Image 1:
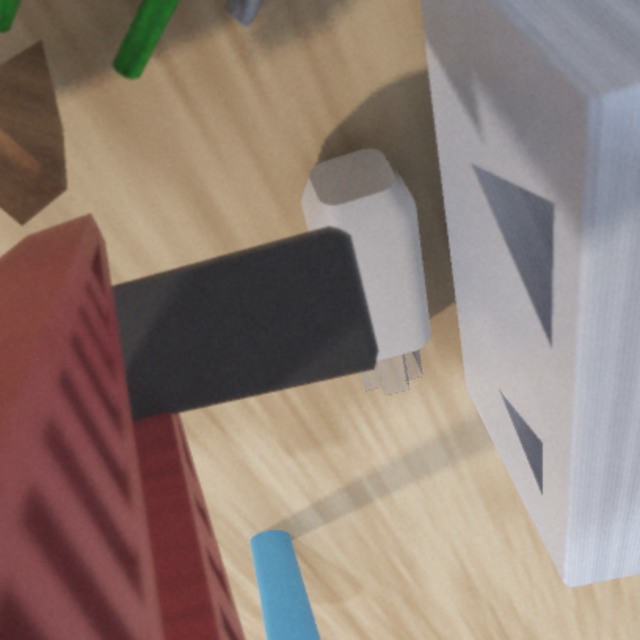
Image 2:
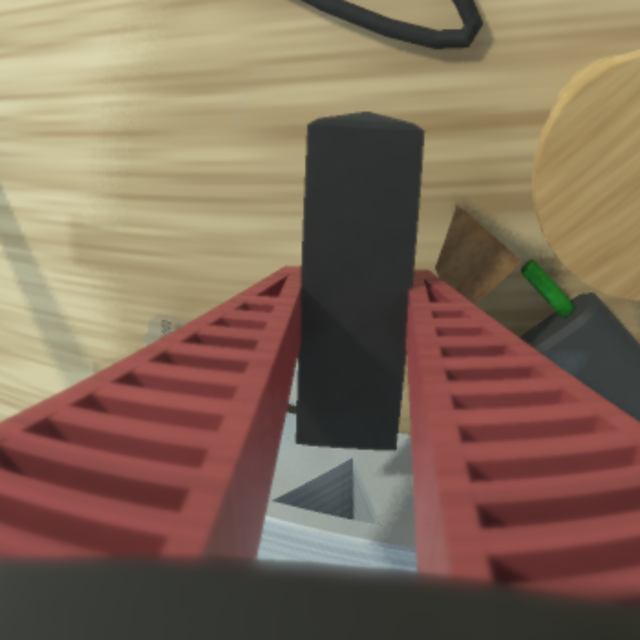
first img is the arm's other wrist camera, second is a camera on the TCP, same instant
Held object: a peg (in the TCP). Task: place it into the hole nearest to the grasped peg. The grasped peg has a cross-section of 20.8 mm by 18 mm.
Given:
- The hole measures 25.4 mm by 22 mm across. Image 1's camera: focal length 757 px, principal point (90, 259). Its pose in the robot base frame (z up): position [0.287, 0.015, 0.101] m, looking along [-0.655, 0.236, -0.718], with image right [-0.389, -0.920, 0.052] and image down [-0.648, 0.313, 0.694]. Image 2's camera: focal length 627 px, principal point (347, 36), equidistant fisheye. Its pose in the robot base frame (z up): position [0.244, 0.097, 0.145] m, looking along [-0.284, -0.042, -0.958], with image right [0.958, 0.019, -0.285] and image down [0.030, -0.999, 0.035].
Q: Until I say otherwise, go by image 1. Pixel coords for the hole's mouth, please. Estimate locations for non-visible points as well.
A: (522, 238)
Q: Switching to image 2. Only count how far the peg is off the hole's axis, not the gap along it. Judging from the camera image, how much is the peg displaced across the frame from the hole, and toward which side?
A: 2 mm toward the right
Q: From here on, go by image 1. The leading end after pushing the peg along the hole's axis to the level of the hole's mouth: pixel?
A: (519, 221)
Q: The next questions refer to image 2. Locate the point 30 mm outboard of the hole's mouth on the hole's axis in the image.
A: (336, 395)
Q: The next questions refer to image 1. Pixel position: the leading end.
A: (356, 272)
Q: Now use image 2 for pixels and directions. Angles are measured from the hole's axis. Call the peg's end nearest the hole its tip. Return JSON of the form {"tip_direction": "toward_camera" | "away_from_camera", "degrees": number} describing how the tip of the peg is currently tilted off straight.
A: {"tip_direction": "toward_camera", "degrees": 2}
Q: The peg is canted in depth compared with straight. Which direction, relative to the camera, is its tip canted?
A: Toward the camera
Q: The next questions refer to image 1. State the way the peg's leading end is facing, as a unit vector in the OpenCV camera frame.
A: [0.93, -0.27, -0.26]
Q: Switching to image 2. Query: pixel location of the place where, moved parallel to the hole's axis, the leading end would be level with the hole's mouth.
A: (345, 494)
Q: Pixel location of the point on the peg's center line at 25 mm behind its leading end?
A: (353, 338)
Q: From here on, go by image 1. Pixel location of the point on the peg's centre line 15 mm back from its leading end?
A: (235, 303)
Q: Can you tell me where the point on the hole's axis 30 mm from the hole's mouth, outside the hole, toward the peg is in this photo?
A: (271, 314)
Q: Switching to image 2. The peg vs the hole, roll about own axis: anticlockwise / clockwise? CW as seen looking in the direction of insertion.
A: anticlockwise
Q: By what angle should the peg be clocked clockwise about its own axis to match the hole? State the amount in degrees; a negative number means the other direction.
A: 14
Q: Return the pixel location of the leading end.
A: (346, 435)
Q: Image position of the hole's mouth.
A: (335, 493)
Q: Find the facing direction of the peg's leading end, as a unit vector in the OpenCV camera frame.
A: [-0.05, 1.00, 0.00]
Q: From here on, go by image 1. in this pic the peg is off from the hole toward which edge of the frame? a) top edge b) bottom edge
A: a
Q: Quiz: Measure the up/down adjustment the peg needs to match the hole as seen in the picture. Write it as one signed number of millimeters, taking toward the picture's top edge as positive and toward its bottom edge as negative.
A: -2 mm
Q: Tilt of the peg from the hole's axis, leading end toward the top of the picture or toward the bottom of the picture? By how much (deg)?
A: 3° down
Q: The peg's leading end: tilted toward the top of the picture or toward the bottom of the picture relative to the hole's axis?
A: down
